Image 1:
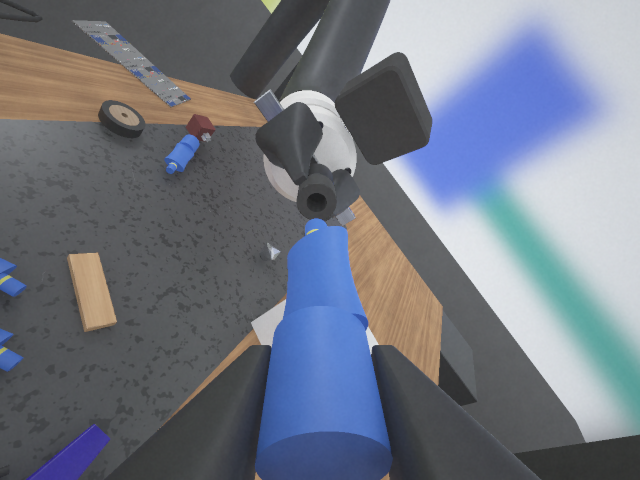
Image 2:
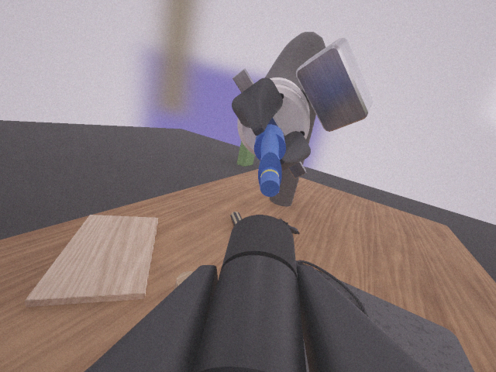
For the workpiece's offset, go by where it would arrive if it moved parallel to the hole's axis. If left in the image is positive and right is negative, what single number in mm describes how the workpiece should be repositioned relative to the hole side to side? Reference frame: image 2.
+1 mm
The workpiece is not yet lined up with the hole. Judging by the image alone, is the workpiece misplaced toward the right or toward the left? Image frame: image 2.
Toward the right
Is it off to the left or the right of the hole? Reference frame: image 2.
right
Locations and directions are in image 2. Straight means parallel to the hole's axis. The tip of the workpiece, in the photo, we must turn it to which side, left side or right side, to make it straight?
left
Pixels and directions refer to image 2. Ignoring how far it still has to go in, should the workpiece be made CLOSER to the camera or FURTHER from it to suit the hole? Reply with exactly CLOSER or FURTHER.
FURTHER
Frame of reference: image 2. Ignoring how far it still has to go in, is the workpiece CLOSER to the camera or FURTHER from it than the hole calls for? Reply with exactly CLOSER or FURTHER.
CLOSER
